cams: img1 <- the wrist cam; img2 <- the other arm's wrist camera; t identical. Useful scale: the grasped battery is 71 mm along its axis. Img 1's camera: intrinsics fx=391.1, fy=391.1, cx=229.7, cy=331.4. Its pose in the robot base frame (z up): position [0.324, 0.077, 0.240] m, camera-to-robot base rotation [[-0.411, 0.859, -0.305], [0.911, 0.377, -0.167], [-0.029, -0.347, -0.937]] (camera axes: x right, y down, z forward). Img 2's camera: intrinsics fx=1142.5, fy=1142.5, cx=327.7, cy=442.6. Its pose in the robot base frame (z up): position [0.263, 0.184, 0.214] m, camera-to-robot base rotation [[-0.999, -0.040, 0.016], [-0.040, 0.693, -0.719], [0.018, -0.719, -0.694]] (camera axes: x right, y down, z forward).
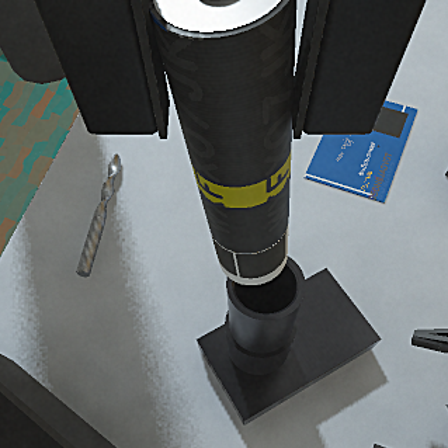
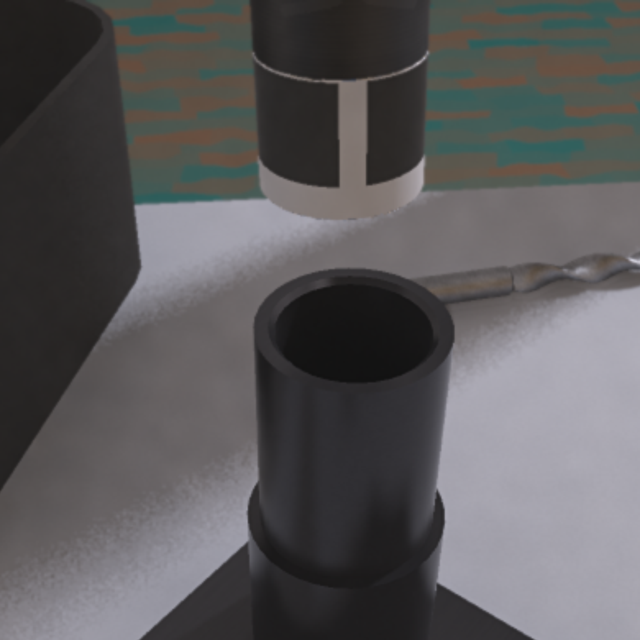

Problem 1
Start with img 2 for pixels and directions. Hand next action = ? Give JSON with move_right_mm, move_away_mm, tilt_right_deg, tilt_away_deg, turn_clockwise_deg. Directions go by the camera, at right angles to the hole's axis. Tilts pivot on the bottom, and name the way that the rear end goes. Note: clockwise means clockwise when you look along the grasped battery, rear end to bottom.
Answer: {"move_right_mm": 2.4, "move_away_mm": -4.5, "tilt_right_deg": 2, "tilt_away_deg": -5, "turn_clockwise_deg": 0}

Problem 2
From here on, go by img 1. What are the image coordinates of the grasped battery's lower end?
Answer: (252, 254)

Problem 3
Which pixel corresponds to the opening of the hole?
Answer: (265, 283)

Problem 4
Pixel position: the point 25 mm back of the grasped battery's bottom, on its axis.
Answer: (246, 200)

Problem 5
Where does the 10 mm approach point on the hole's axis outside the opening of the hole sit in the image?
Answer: (267, 269)

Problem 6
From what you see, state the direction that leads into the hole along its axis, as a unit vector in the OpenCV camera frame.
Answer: [0.03, 0.35, 0.94]

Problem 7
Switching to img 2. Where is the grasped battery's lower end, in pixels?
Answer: (341, 183)

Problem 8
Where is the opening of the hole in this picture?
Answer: (354, 326)

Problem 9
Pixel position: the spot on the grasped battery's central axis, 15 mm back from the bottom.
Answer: (340, 69)

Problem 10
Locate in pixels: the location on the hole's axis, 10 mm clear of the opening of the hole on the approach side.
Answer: (356, 266)

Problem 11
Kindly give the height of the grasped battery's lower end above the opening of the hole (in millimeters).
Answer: 19.8

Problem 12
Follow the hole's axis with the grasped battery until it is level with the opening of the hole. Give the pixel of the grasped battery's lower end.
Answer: (337, 306)

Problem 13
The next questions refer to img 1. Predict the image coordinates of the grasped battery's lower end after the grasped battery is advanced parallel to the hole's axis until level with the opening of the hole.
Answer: (251, 284)
